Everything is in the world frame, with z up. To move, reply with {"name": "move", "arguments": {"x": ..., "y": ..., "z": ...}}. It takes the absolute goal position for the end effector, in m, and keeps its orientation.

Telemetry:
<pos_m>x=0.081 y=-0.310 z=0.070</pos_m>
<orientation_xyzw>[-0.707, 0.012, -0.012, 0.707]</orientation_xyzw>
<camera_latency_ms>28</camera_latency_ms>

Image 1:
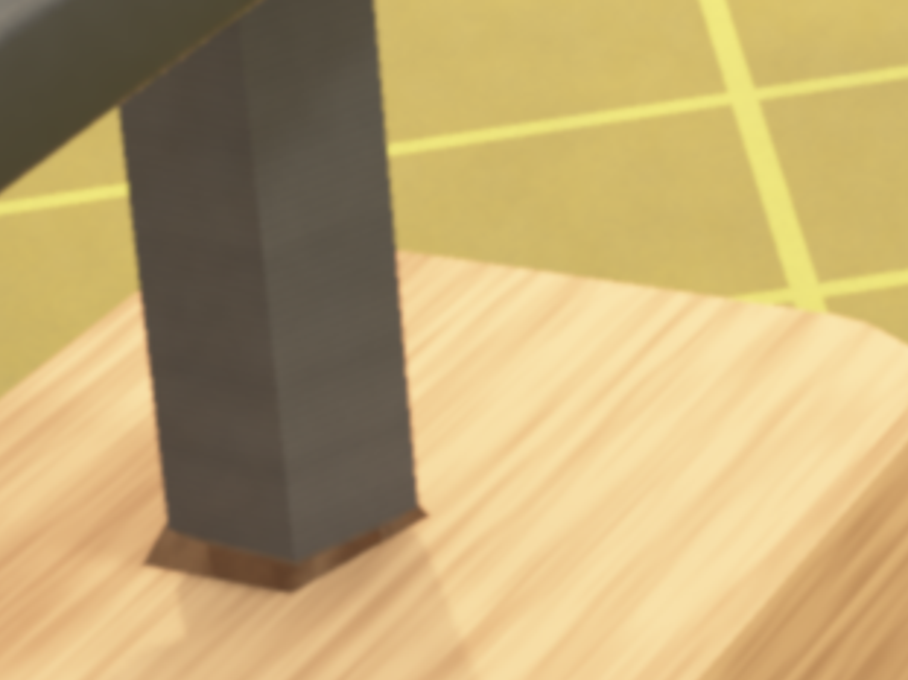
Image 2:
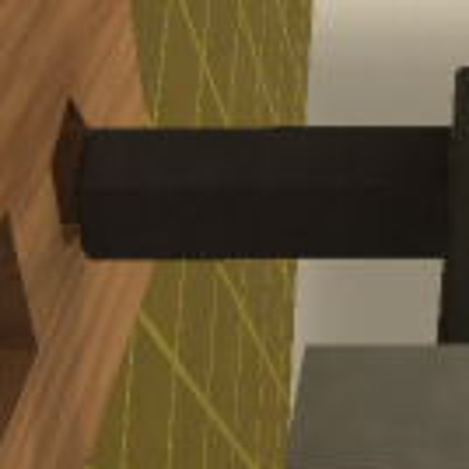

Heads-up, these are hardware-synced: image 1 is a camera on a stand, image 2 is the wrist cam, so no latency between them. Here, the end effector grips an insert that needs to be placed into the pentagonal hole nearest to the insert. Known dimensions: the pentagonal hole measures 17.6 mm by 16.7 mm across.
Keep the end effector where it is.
{"name": "move", "arguments": {"x": 0.081, "y": -0.310, "z": 0.070}}
